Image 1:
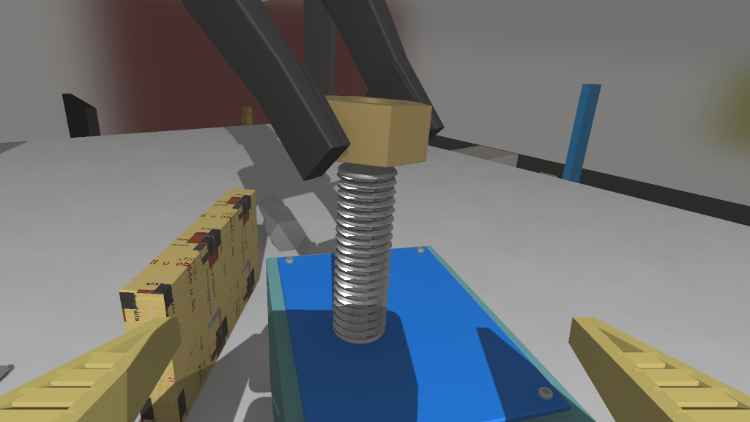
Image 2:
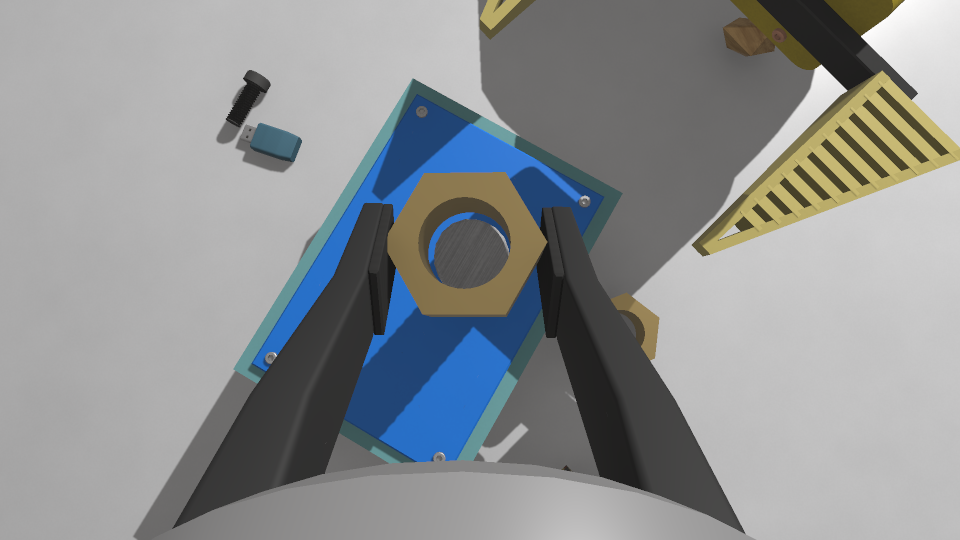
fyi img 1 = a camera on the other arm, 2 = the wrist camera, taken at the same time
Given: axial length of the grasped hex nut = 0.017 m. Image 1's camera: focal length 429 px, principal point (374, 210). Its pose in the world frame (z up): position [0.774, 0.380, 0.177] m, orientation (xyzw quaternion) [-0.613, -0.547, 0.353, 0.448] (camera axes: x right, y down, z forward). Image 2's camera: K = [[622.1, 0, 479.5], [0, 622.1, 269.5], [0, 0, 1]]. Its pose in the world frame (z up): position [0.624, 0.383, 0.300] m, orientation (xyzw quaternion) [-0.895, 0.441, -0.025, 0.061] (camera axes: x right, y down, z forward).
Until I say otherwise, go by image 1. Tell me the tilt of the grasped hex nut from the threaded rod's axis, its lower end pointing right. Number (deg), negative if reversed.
-0.9
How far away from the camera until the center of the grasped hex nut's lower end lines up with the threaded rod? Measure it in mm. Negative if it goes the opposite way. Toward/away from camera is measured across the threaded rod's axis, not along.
0
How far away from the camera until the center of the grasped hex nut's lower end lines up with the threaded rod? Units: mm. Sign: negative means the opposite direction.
0
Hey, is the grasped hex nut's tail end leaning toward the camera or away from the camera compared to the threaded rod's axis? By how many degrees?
Away, 2.5°
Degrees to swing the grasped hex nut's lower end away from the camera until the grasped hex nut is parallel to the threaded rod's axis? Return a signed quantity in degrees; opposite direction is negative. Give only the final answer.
2.5
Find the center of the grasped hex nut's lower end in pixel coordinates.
(368, 154)
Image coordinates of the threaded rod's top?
(367, 167)
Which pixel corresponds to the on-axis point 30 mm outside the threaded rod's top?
(372, 70)
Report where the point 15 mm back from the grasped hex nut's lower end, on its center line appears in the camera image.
(372, 107)
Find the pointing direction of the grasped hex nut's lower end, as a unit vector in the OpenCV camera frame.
[-0.07, 0.95, 0.31]
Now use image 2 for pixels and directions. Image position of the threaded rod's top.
(471, 255)
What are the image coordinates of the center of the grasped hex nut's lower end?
(469, 253)
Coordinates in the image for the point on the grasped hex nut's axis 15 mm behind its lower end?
(464, 243)
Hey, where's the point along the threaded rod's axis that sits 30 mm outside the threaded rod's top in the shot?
(467, 233)
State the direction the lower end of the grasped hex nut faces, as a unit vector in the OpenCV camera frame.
[0.05, 0.11, 0.99]
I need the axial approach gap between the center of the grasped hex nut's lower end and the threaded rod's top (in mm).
4 mm
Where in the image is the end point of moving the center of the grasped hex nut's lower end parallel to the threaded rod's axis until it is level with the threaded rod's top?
(469, 255)
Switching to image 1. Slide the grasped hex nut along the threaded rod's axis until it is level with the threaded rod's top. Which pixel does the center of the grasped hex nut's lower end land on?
(368, 167)
